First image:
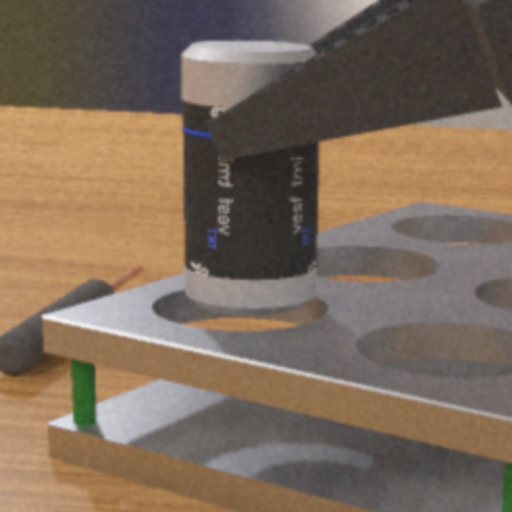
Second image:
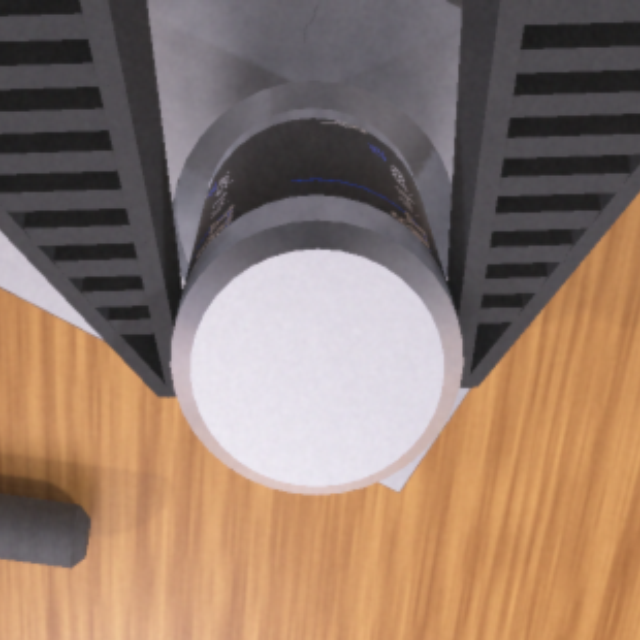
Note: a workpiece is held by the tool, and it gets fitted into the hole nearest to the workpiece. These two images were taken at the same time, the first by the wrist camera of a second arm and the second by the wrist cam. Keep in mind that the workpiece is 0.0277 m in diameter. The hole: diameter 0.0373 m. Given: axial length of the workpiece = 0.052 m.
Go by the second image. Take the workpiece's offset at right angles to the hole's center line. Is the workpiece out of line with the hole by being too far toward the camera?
Yes
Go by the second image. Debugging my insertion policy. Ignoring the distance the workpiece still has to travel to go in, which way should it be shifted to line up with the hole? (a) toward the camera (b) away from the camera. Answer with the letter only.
b
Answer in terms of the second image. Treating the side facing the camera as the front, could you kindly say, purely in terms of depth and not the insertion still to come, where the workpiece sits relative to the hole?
In front of it
